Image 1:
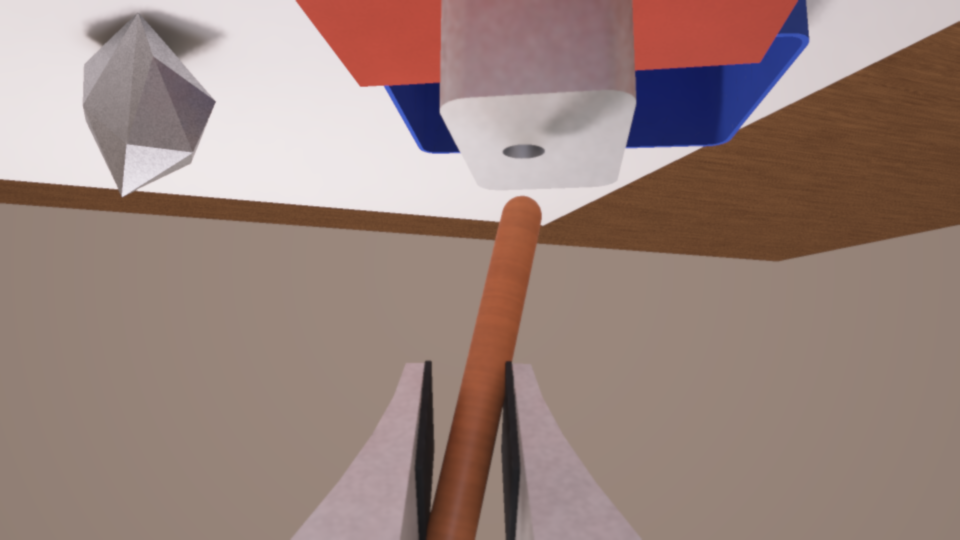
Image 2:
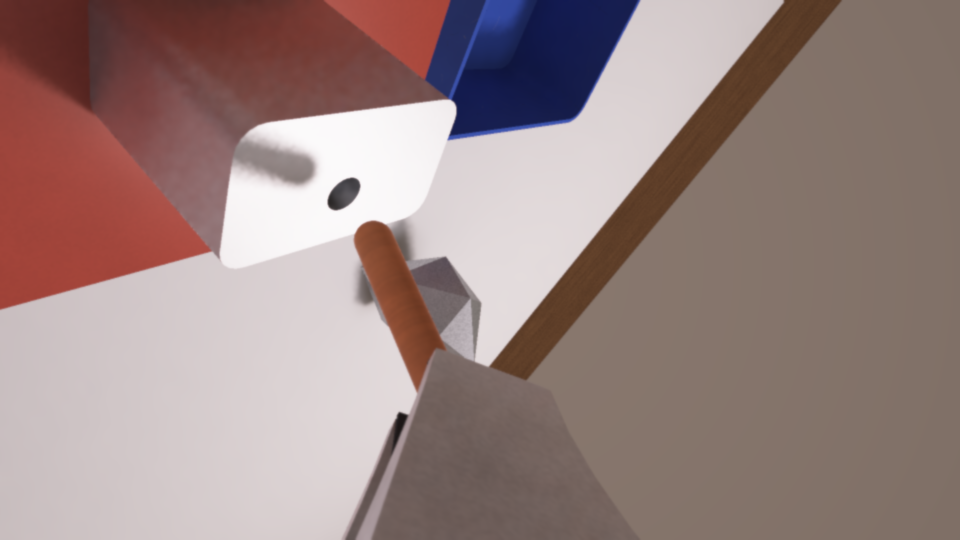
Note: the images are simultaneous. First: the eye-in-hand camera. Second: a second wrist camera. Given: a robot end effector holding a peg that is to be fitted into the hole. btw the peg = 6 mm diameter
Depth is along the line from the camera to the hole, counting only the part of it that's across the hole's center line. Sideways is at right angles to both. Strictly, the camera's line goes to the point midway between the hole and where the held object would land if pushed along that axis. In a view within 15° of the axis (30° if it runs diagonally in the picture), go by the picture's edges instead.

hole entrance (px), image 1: (523, 151)
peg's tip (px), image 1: (525, 198)
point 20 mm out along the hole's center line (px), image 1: (524, 279)
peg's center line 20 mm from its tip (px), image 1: (497, 323)
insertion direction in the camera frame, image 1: [0.01, -0.99, 0.16]
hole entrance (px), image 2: (344, 194)
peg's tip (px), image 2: (367, 224)
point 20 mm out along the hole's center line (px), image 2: (425, 272)
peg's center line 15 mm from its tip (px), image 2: (402, 305)
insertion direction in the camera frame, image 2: [-0.68, -0.62, 0.38]
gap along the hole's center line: 8.0 mm
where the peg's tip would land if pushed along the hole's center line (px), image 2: (335, 194)
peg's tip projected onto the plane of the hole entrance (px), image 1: (525, 147)
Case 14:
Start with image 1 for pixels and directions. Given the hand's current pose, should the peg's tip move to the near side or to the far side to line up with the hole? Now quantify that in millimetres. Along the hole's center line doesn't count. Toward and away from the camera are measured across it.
1.8 mm to the far side
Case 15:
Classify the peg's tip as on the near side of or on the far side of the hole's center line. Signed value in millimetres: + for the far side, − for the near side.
-1.8
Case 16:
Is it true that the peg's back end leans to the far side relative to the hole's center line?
no
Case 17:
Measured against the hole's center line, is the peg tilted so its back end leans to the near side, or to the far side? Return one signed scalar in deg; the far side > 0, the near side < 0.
-15
